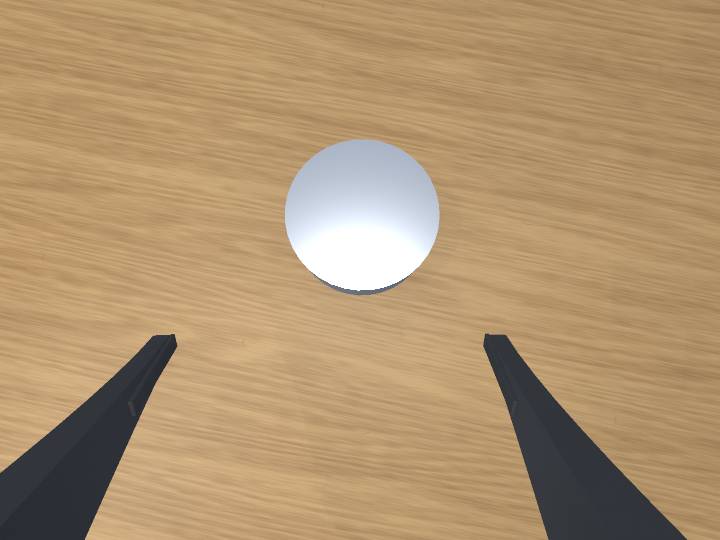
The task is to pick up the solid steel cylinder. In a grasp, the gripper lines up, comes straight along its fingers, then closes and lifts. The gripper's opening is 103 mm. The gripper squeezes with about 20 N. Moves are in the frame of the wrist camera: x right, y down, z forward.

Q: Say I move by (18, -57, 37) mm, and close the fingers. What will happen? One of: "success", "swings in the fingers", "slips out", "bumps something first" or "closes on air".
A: closes on air

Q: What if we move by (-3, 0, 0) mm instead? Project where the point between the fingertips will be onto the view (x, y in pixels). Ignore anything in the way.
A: (322, 339)

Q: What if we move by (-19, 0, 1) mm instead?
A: (274, 339)

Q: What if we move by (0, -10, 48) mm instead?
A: (337, 300)

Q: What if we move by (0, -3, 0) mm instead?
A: (331, 332)

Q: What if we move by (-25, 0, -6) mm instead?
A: (252, 342)

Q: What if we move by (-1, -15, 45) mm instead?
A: (333, 289)

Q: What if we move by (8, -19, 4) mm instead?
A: (355, 283)

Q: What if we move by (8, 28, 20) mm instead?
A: (354, 404)
